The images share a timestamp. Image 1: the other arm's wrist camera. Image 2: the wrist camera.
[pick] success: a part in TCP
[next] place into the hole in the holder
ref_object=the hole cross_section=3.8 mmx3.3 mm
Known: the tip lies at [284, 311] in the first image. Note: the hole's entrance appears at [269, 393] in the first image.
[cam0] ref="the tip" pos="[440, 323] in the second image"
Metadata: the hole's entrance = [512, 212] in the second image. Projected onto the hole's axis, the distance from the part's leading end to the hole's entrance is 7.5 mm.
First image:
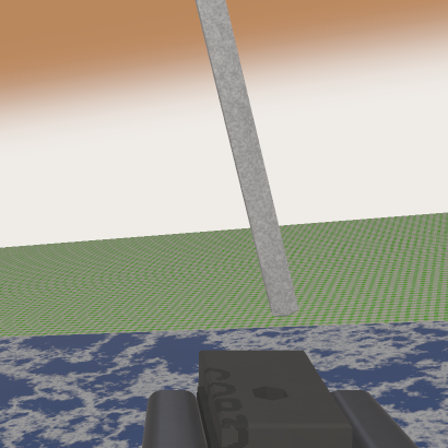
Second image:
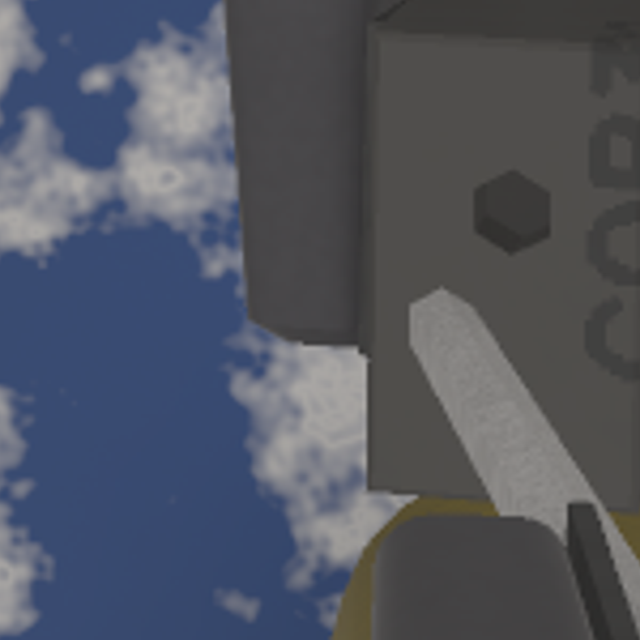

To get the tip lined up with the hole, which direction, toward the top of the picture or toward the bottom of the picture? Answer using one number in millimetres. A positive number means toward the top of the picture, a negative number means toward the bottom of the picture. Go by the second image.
3.2

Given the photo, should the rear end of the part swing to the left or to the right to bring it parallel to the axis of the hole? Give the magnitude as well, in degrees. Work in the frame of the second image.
left, 15°

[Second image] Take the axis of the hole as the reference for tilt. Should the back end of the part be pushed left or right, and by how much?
Left, 15°

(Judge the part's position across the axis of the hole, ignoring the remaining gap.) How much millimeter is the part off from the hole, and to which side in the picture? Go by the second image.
1.9 mm to the left

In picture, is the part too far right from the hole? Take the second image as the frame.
No

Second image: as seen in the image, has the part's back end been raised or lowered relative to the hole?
it's been raised.
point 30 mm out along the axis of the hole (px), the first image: [278, 92]
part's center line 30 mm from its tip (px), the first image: [215, 24]
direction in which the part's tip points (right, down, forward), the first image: [0.26, 0.94, 0.22]
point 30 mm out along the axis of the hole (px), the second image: [395, 390]
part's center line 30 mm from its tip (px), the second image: [537, 489]
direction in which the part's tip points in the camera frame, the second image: [-0.02, -0.01, 1.00]
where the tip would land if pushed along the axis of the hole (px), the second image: [467, 282]
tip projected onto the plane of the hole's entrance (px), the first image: [282, 381]

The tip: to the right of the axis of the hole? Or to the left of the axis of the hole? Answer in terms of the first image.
right
